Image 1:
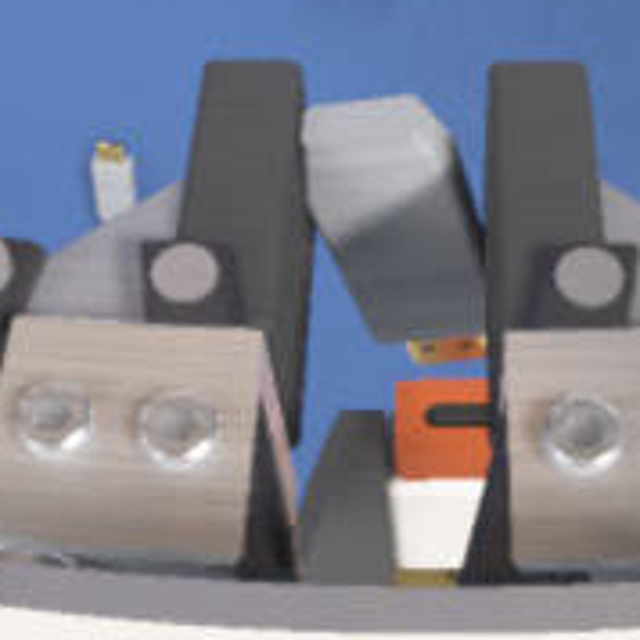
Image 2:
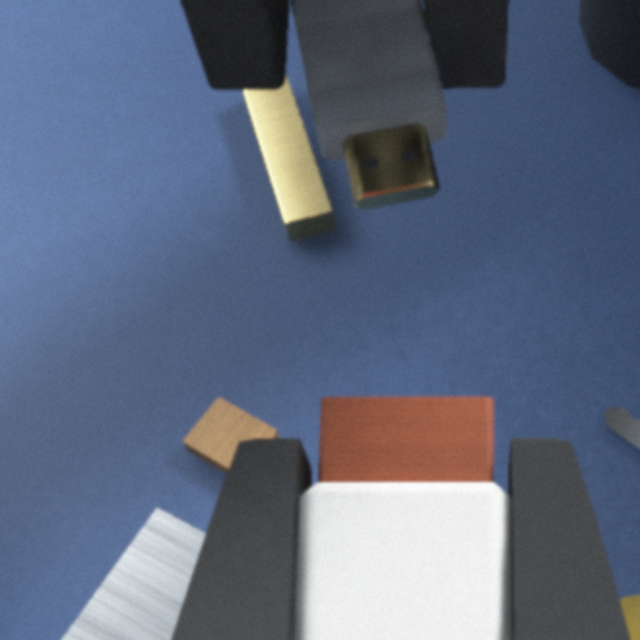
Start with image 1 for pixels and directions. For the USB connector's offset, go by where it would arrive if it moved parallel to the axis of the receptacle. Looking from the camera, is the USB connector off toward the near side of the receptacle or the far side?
Near side
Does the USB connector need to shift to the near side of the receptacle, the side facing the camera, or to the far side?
far
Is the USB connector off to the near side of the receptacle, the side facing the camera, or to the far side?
near
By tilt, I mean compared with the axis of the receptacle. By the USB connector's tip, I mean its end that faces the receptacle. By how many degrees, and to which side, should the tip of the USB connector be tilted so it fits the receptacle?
12° to the left
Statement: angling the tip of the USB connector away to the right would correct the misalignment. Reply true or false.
false
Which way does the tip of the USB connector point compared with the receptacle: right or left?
Right
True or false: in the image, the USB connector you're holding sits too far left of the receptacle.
True
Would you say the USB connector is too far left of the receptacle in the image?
Yes
